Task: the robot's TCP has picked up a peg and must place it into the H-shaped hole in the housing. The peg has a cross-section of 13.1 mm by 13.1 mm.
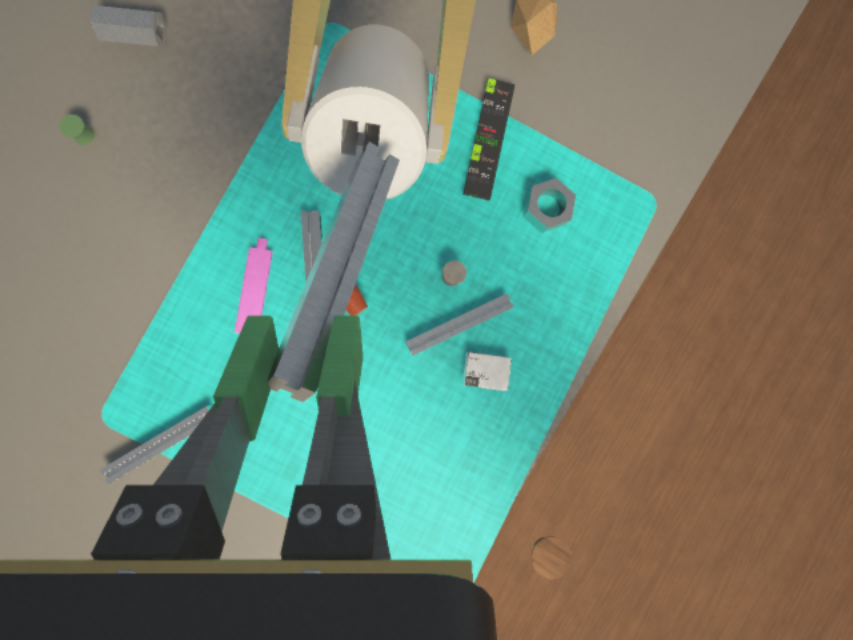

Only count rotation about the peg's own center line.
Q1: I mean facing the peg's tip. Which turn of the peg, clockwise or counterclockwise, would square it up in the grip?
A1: clockwise
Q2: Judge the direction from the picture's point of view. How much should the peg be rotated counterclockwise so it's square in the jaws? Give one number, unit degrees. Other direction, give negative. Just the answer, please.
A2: 29
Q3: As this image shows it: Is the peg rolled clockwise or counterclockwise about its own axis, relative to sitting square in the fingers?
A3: clockwise
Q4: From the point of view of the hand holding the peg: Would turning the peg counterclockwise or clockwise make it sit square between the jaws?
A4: counterclockwise
